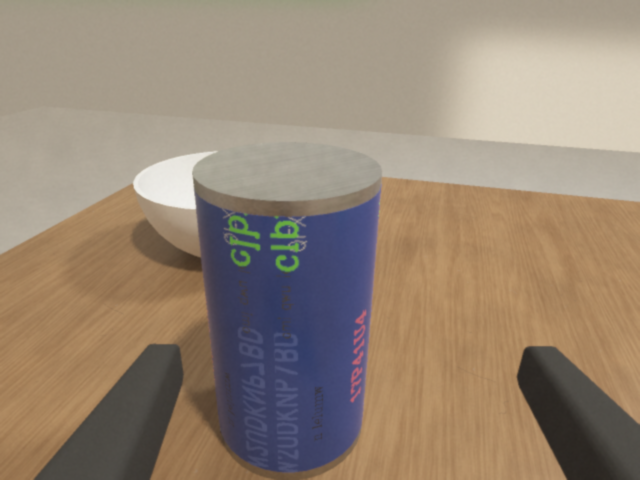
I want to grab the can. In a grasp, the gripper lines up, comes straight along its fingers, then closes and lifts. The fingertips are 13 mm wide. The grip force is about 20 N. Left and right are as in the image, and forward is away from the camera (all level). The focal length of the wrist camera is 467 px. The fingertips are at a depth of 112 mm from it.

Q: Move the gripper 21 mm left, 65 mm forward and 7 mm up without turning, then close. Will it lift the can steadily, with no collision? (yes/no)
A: yes
